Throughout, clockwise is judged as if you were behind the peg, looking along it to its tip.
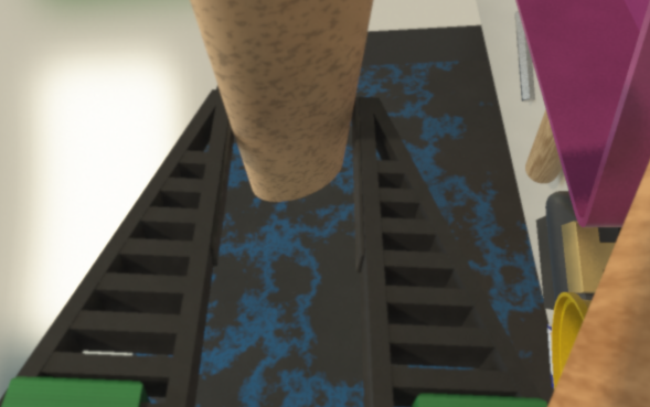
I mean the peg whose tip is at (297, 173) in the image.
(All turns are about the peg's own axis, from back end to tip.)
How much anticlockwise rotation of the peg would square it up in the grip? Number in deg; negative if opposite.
-24

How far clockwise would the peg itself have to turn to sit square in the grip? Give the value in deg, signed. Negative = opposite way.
+24

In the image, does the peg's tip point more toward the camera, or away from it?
Away
